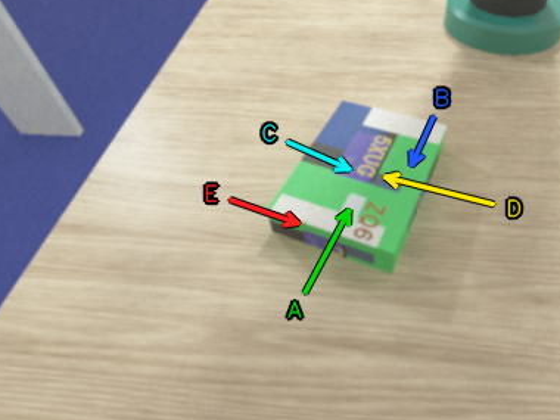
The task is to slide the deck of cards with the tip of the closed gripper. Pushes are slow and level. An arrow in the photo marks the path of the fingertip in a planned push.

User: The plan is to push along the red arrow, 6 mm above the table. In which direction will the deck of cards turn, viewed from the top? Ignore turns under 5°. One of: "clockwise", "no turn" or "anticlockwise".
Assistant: anticlockwise
